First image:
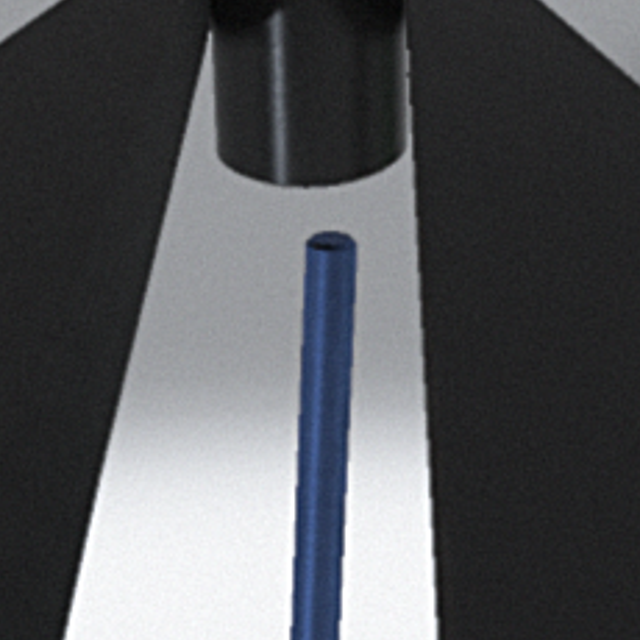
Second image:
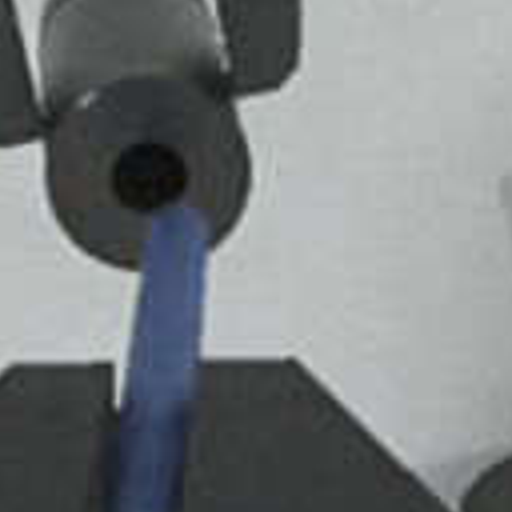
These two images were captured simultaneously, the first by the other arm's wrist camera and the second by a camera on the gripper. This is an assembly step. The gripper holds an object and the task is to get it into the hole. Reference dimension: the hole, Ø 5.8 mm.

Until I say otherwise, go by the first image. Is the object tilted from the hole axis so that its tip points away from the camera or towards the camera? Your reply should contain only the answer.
Away
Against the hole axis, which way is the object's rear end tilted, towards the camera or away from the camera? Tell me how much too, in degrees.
Towards, 8°
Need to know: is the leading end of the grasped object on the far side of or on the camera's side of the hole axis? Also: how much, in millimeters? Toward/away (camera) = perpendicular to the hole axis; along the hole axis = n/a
Far side, 1 mm
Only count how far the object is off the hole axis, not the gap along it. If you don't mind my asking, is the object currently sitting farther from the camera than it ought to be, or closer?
farther
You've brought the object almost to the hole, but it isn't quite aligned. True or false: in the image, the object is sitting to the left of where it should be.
False
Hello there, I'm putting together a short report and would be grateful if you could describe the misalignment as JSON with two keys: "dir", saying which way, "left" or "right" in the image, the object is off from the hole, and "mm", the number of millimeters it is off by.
{"dir": "right", "mm": 1}
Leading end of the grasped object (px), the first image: (331, 237)
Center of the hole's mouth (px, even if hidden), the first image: (312, 149)
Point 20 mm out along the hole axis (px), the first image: (318, 368)
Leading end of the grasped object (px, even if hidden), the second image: (178, 231)
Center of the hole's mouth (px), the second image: (149, 177)
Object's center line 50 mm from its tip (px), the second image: (154, 446)
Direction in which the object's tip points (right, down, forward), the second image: [-0.02, -0.31, 0.95]
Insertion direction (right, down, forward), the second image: [-0.10, -0.42, 0.90]
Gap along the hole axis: 9 mm
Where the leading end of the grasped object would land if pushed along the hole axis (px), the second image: (171, 191)
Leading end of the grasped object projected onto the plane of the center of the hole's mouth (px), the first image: (329, 141)
